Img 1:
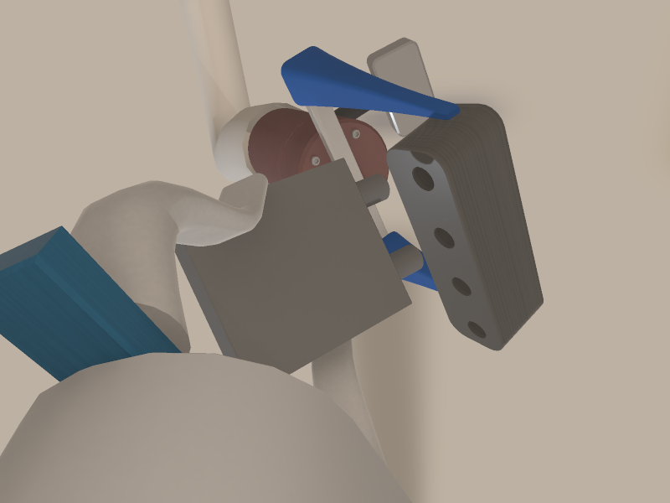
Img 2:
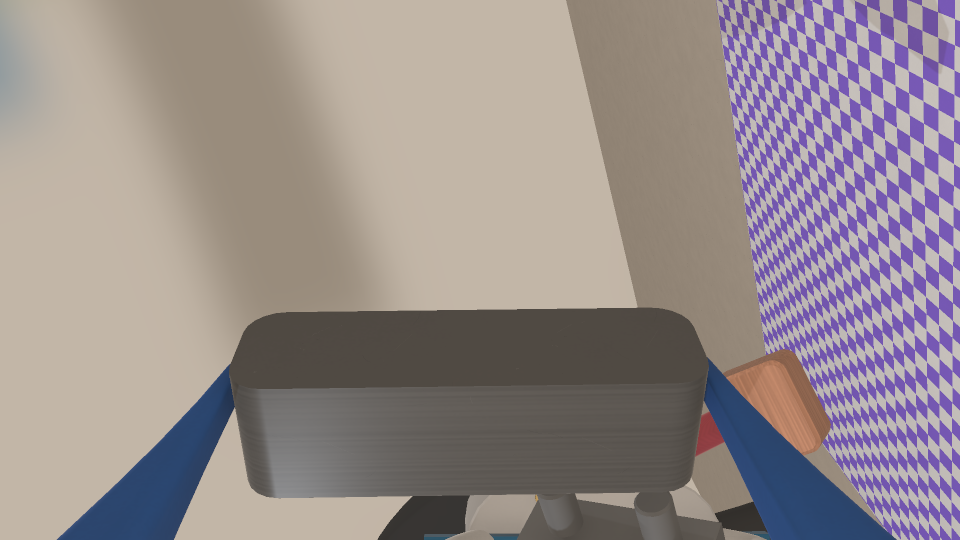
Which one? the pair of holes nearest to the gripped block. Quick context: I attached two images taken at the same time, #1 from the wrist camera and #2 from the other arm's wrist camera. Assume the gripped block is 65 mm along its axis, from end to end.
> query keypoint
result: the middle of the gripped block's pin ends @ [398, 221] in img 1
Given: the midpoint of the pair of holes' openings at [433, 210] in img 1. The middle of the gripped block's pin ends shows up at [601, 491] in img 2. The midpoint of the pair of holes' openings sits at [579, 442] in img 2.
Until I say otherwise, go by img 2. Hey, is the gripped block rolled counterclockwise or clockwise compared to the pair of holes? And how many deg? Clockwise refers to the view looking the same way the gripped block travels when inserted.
counterclockwise, 29 deg

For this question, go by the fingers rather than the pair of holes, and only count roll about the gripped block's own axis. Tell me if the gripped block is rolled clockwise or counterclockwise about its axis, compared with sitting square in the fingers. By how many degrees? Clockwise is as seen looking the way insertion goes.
counterclockwise, 29 deg

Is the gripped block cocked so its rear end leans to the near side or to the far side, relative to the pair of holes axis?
far side

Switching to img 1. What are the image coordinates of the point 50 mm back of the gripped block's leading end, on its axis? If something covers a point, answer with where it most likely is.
[259, 285]

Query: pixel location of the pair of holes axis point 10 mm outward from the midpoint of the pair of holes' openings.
[413, 227]

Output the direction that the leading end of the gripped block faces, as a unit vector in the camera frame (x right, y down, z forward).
[0.81, -0.38, 0.44]

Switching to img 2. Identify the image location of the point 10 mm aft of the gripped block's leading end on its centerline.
[610, 522]

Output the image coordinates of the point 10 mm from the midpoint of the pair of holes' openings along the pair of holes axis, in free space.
[576, 477]

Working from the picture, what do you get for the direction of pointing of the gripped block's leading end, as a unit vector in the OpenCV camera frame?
[-0.28, -0.84, -0.47]

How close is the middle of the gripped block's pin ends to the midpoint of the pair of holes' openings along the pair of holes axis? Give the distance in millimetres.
14 mm

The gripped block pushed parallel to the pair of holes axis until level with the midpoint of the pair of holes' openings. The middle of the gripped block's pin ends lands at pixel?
[605, 443]

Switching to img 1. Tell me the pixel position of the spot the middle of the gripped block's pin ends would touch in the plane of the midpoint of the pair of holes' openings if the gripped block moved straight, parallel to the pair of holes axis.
[428, 196]
